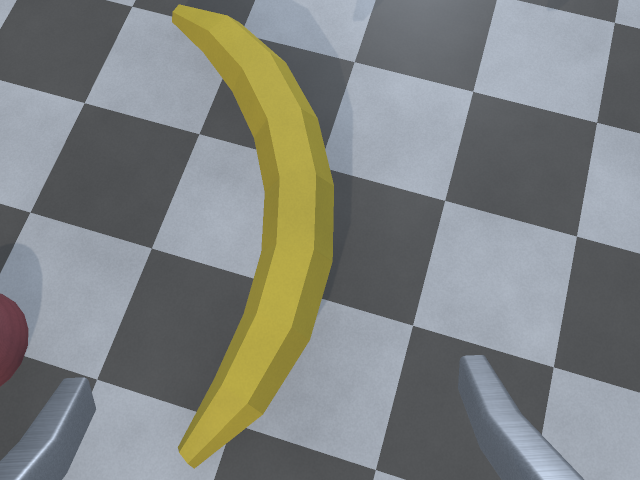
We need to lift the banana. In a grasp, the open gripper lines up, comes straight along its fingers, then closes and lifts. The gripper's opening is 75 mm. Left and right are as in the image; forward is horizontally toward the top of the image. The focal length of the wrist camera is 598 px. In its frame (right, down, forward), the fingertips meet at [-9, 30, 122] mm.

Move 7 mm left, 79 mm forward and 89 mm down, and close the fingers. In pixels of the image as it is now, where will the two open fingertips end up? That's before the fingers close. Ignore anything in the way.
[184, 204] and [377, 193]

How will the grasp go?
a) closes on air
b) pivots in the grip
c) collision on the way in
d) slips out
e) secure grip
e

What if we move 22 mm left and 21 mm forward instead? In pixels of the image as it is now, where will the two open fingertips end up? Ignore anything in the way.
[4, 296] and [351, 277]

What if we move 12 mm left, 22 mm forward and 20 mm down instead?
[85, 311] and [388, 294]

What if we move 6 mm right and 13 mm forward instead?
[130, 330] and [484, 310]

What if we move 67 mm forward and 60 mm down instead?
[183, 202] and [407, 189]

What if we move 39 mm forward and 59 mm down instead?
[176, 285] and [411, 272]

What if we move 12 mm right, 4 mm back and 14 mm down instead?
[166, 419] and [501, 400]

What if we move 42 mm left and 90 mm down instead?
[68, 415] and [284, 403]
